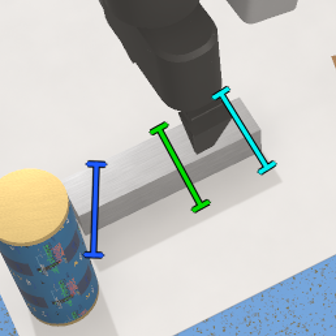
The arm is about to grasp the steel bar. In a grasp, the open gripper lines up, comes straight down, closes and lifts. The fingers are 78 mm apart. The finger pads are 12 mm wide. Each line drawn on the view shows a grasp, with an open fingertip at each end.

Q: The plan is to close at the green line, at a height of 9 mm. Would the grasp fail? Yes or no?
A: No
